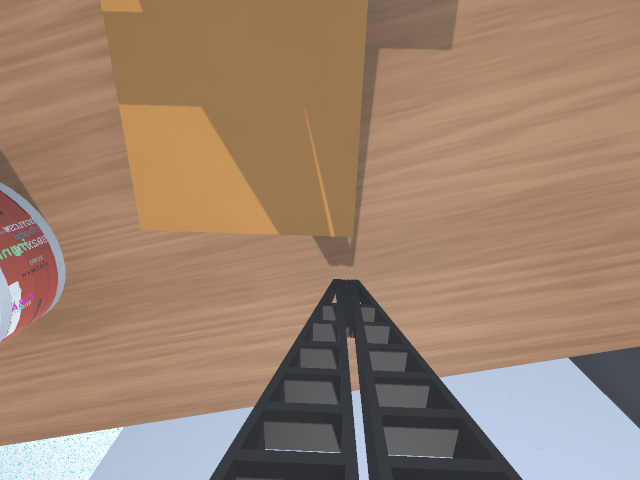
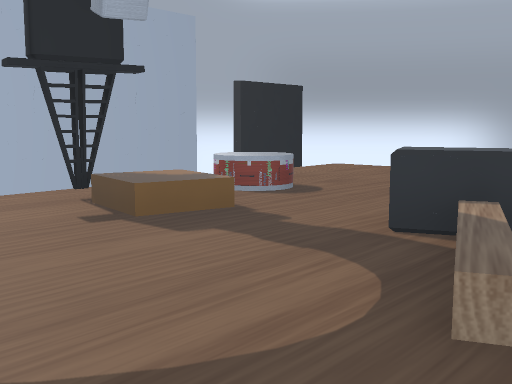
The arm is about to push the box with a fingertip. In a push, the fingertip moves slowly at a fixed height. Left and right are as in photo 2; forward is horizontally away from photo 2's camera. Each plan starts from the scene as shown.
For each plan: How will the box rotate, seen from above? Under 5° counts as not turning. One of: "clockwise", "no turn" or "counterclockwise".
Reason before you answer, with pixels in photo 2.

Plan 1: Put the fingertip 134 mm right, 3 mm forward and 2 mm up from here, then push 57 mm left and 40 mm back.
Center of mass: [160, 189]
Path: [230, 185] to [160, 190]
Looking along the push, its line passes 1 mm right of the center of mass.
That leaves almost no lever to turn it.
Answer: no turn

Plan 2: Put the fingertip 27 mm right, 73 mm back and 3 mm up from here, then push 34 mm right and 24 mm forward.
Center of mass: [160, 189]
Path: [87, 195] to [138, 191]
The line of the push goes through the center of mass.
That leaves almost no lever to turn it.
Answer: no turn

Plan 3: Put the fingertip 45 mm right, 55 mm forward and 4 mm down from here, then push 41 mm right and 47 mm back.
Center of mass: [160, 189]
Path: [143, 186] to [178, 192]
Looking along the push, its line passes 36 mm left of the center of mass.
Pushing on the left turns it clockwise.
Answer: clockwise

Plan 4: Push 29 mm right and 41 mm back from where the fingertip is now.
Center of mass: [160, 189]
Path: [81, 188] to [101, 194]
Looking along the push, its line passes 42 mm right of the center of mass.
Pushing on the right turns it counterclockwise.
Answer: counterclockwise

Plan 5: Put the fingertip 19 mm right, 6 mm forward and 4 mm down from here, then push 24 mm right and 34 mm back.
Center of mass: [160, 189]
Path: [103, 192] to [120, 197]
Looking along the push, its line passes 24 mm right of the center of mass.
Pushing on the right turns it counterclockwise.
Answer: counterclockwise
